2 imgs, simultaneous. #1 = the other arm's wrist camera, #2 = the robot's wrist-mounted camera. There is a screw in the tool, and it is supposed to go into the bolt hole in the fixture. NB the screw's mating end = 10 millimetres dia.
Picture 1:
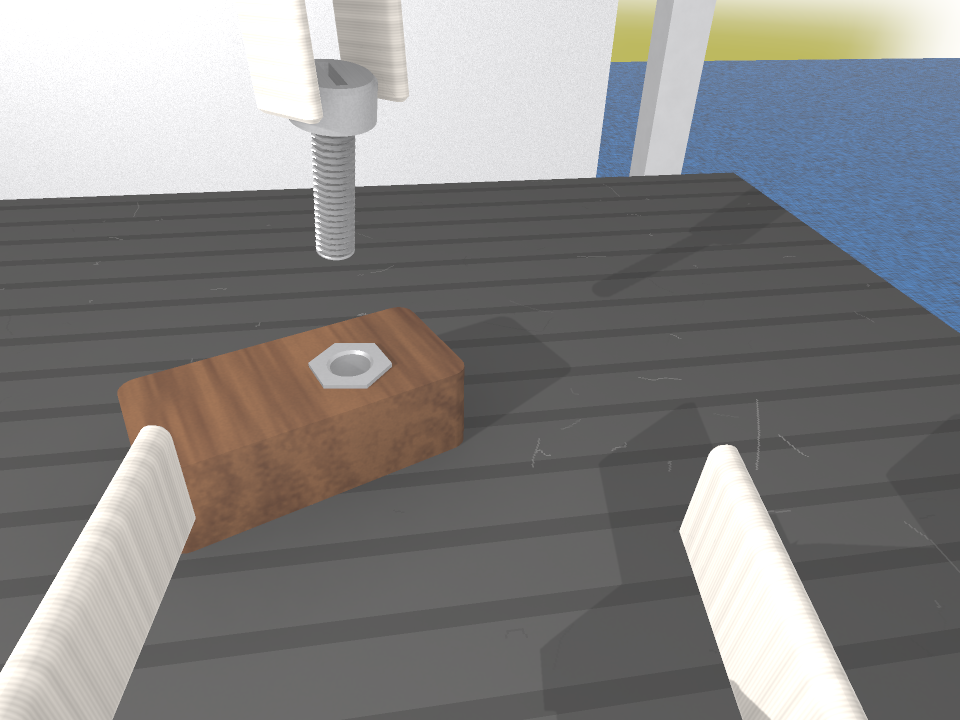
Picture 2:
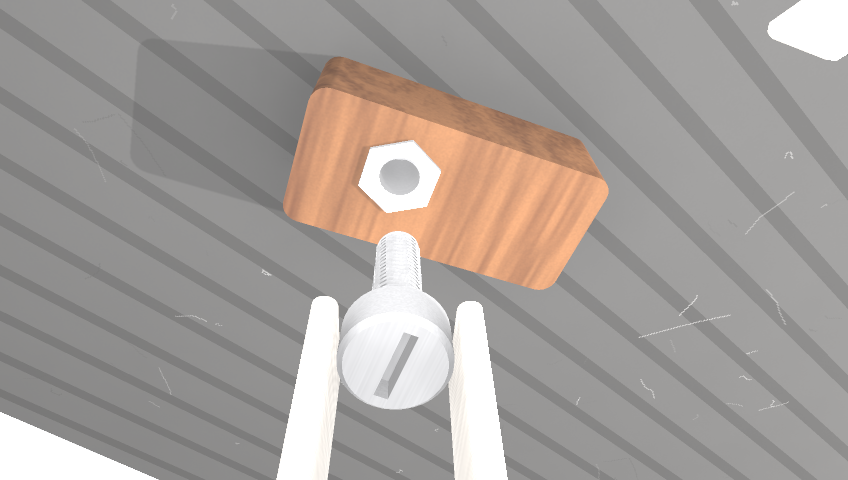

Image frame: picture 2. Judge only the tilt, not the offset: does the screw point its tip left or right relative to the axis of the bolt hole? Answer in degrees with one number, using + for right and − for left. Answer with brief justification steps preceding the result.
Tip at (398, 249)
30 mm back along its center line: (396, 320)
If it were straight, that would be at (392, 342)
The difference has a component of 2.3 px right
At about 5.47 px/mm, that's 2.3 / 5.47 = 0.4 mm
Its tail end leans asin(0.4 / 30) = 1° that way, so its tip points left
=> -1
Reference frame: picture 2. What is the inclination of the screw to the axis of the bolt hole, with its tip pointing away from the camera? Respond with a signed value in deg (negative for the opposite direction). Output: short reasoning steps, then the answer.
Tip at (398, 249)
30 mm back along its center line: (396, 320)
If it were straight, that would be at (392, 342)
The difference has a component of 20.3 px towards the camera
At about 4.05 px/mm, that's 20.3 / 4.05 = 5.0 mm
Its tail end leans asin(5.0 / 30) = 10° that way, so its tip points away from the camera
=> 10
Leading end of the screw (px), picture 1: (335, 250)
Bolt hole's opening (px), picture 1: (350, 363)
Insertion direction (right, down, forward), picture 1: [-0.02, 0.81, 0.58]
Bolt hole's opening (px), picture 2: (399, 178)
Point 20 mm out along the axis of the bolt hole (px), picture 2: (396, 215)
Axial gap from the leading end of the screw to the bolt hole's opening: 35.7 mm
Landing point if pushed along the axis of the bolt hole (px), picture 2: (402, 177)
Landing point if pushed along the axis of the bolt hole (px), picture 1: (348, 364)
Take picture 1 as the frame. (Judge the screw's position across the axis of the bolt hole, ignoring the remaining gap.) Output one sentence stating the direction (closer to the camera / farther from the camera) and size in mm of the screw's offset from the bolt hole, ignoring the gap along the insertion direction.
The screw is 0.8 mm closer to the camera.
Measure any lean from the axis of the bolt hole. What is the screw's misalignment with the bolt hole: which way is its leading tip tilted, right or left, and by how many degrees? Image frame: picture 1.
Left, 5 degrees
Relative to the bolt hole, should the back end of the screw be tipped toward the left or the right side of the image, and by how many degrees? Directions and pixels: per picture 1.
Toward the left side, 5 degrees
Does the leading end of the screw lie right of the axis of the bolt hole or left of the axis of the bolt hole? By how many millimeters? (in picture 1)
Left, 0.4 mm
